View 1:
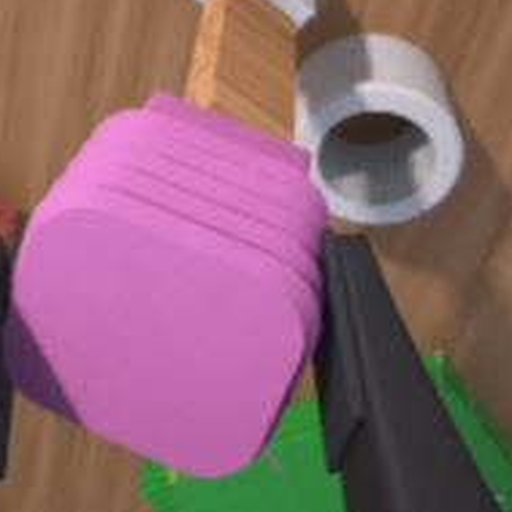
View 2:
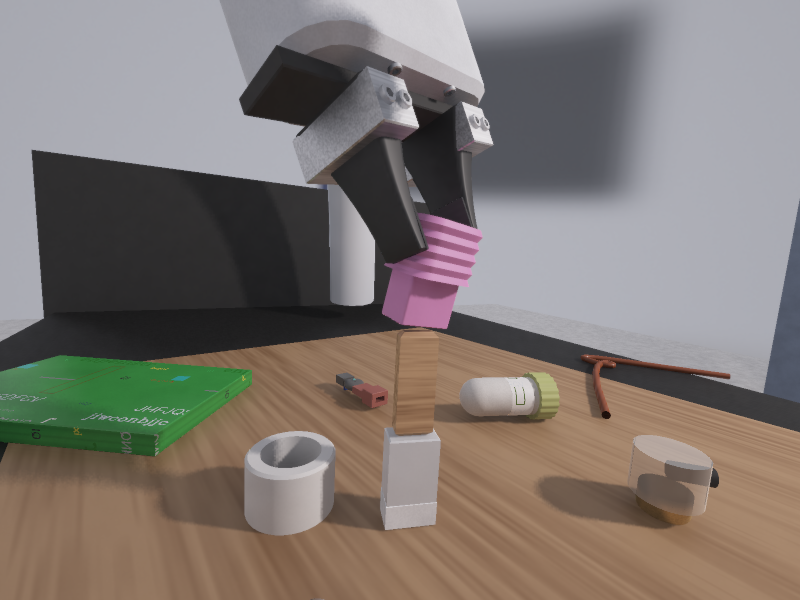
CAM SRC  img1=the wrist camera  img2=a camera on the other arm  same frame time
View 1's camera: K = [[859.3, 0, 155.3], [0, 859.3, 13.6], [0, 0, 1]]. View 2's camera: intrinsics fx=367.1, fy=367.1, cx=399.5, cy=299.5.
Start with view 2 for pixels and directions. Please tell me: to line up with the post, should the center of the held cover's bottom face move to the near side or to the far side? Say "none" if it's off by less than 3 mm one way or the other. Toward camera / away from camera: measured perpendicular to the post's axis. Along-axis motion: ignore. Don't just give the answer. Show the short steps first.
View 2: leading end at (414, 321), post at (418, 331)
View 1: leading end at (215, 165), post at (238, 130)
Let g be the gap along the axis, d the offset away from view 2's camera, and s the offset to the right in view 2
s ≈ -1.7 mm
In view 2 it looks 4.0 mm out along the axis: 0.98 g + 0.21 d = 4.0
In view 1 it looks -2.7 mm across the axis (right is positive): -0.77 d - 0.64 s = -2.7
Solving: g = 3.0 mm, d = 4.9 mm
So: Near side
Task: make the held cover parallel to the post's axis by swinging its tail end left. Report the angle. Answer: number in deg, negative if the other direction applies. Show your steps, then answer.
Leading end at (414, 321)
30 mm back along its center line: (433, 250)
If it were straight, that would be at (418, 247)
The difference has a component of 14.5 px right
At about 2.5 px/mm, that's 14.5 / 2.5 = 5.8 mm
Its tail end leans asin(5.8 / 30) = 11° that way, so its leading end points left
So: 11
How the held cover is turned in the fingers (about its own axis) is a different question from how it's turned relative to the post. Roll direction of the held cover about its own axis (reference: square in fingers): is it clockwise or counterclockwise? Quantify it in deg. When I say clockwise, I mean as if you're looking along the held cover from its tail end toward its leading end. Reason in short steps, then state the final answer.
Across its leading end, its midline runs from (390, 318) to (436, 323)
Square in the fingers, that would run from (396, 322) to (429, 320)
So it's rolled about 19° clockwise
So: Clockwise, 19°
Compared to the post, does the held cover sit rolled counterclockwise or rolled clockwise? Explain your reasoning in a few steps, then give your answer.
Across its leading end, its midline runs from (390, 318) to (436, 323)
Matched to the post, that would run from (386, 315) to (441, 326)
So it's rolled about 22° counterclockwise
So: Counterclockwise
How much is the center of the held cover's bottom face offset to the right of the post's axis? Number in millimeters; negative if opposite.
-1.7
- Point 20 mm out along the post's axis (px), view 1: (229, 218)
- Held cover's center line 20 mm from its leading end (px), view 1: (188, 235)
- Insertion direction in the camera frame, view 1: [0.14, -0.43, 0.89]
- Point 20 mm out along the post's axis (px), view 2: (421, 281)
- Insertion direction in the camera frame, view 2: [-0.05, 0.99, 0.13]
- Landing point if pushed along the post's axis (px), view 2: (414, 328)
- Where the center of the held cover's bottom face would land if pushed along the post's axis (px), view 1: (217, 153)
